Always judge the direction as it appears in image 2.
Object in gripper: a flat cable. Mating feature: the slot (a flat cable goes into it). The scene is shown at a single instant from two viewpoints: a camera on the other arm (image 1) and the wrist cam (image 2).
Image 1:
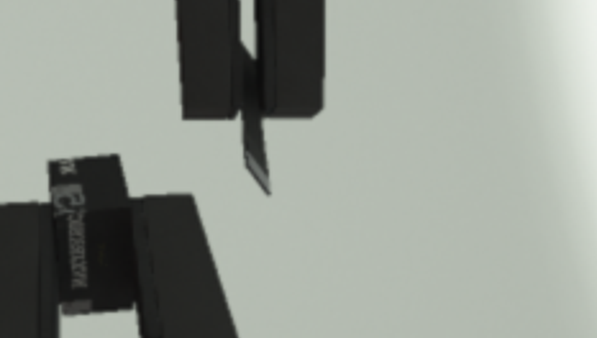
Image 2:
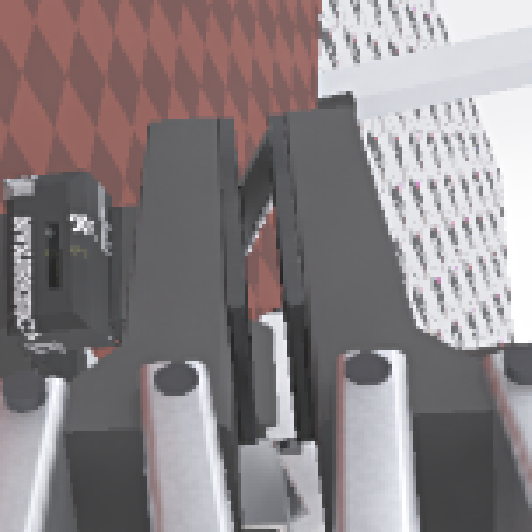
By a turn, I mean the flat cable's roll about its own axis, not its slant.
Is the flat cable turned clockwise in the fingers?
Yes
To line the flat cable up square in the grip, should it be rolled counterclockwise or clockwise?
Counterclockwise
